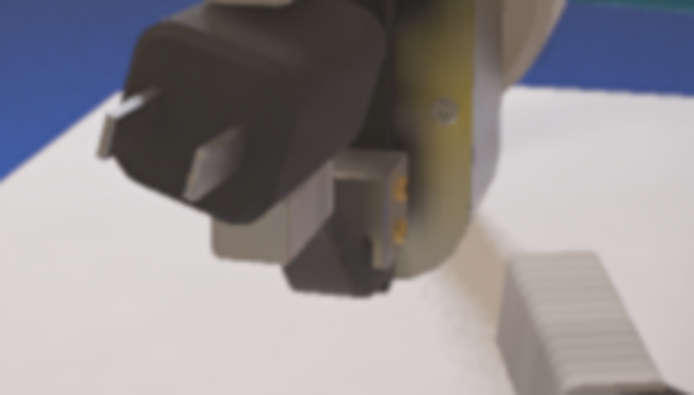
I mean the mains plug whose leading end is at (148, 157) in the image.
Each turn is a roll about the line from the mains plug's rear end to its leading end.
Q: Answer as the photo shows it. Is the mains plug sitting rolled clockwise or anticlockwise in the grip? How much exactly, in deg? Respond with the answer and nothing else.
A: 18° clockwise
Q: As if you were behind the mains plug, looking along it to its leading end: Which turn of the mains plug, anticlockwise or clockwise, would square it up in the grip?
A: Clockwise
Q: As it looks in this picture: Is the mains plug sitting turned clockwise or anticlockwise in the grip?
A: Clockwise
